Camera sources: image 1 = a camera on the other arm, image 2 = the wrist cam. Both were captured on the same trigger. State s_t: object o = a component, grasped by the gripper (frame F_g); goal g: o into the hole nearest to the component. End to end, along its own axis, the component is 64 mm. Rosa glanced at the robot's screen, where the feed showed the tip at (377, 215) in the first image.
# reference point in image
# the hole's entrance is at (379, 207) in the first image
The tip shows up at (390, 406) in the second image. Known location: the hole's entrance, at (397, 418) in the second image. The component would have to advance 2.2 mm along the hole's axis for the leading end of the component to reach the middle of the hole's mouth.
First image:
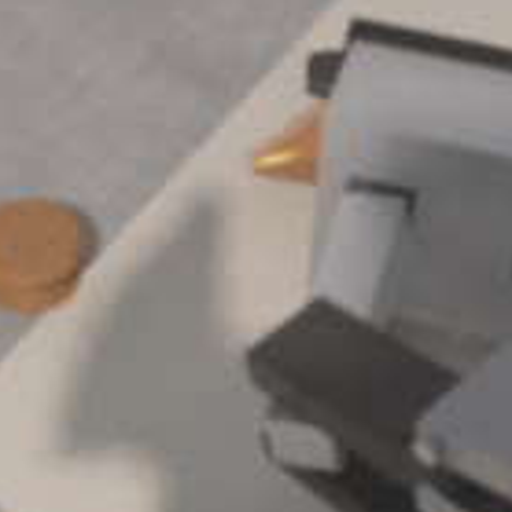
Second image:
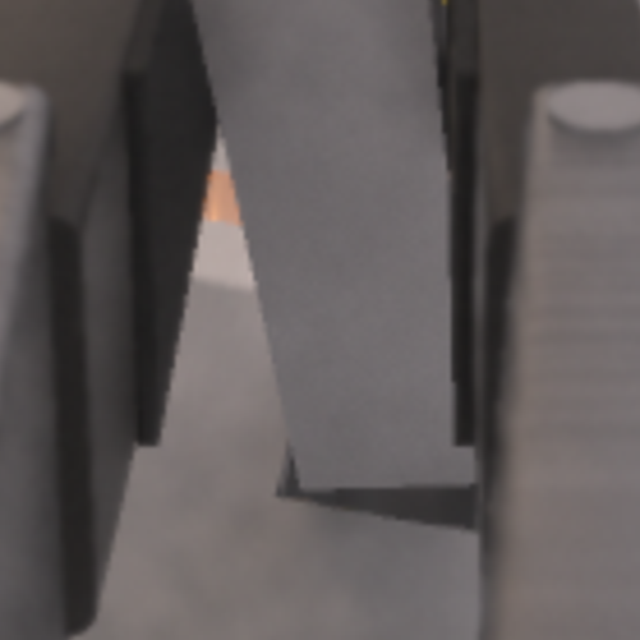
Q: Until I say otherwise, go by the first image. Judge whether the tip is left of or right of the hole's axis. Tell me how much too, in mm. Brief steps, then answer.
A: Tip at (377, 215), hole at (379, 207)
Gap along the axis ≈ 2.2 mm
Pushed straight in, it lands at (380, 209)
Its miss has a component of 1.2 px right
Scale that way ≈ 4.5 px/mm
Offset = 1.2 / 4.5 = 0.3 mm
Answer: right, 0.3 mm
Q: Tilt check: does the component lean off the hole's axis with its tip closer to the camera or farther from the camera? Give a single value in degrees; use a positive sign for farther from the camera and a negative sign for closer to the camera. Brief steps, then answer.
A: Tip at (377, 215)
50 mm back along its center line: (320, 391)
If it were straight, that would be at (320, 387)
The difference has a component of 3.4 px farther from the camera
At about 3.01 px/mm, that's 3.4 / 3.01 = 1.1 mm
Its tail end leans asin(1.1 / 50) = 1° that way, so its tip points closer to the camera
Answer: -1
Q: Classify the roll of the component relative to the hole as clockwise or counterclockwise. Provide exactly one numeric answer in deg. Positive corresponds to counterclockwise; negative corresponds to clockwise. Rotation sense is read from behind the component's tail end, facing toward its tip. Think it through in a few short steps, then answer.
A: Across its tip, its midline runs from (350, 213) to (405, 218)
Matched to the hole, that would run from (350, 209) to (405, 222)
So it's rolled about 12° counterclockwise
Answer: 12
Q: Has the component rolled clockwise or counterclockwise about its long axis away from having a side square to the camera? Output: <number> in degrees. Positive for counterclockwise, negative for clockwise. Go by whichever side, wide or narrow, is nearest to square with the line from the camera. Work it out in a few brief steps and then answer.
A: Across its tip, its midline runs from (350, 213) to (405, 218)
Square to the camera, that would run from (350, 207) to (405, 224)
So it's rolled about 19° counterclockwise
Answer: 19
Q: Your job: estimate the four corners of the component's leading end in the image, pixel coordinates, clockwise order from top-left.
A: (346, 193), (403, 197), (408, 238), (353, 233)
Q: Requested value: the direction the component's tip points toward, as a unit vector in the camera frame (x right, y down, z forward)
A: [0.29, -0.70, 0.66]
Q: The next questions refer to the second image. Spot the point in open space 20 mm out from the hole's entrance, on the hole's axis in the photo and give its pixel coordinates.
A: (384, 285)
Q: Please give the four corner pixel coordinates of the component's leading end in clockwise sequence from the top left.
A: (312, 334), (470, 329), (474, 481), (307, 487)
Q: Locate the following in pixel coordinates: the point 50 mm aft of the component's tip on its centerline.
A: (331, 17)
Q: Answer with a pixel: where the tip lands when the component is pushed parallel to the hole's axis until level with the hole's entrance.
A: (392, 419)
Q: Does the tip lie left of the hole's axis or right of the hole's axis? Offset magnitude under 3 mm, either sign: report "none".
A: none
